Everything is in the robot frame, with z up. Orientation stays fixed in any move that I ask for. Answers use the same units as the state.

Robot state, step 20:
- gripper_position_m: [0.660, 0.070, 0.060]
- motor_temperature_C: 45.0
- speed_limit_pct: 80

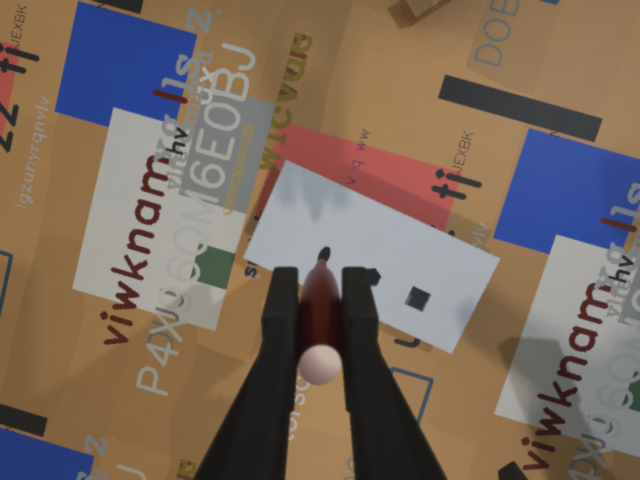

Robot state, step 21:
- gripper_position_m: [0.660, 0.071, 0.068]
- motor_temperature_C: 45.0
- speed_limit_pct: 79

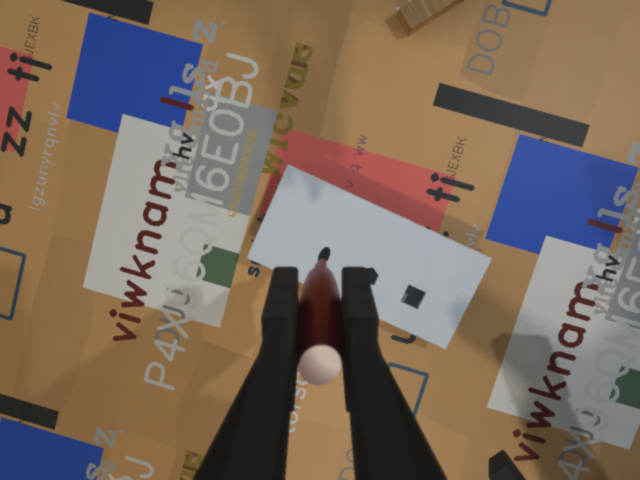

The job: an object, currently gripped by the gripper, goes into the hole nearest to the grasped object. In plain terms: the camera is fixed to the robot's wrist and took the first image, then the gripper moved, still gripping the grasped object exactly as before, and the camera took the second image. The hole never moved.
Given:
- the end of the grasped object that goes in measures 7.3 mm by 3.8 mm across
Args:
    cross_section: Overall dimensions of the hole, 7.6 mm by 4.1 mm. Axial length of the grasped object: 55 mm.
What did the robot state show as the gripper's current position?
[0.660, 0.071, 0.068]
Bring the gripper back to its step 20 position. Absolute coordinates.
[0.660, 0.070, 0.060]
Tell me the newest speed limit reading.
79%
